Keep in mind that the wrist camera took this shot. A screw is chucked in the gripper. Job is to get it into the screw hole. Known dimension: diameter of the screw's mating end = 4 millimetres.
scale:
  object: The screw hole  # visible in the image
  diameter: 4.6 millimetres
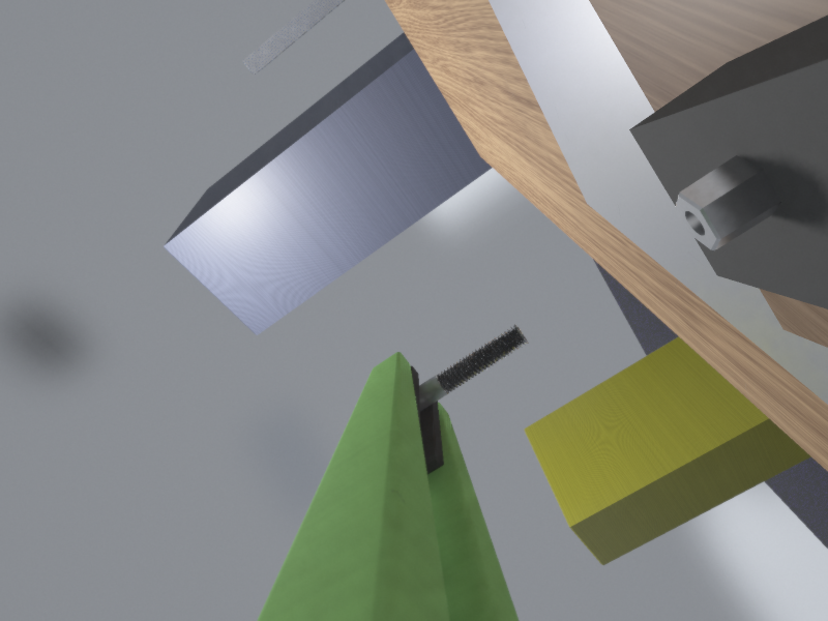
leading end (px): (522, 333)
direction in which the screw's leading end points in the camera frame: [0.81, -0.55, -0.18]
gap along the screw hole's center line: 31.5 mm
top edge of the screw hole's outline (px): (685, 211)
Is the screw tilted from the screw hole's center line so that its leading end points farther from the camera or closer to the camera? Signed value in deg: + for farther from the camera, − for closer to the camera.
0
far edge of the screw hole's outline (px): (690, 226)
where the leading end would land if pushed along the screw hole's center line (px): (695, 223)
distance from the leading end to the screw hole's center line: 0.1 mm
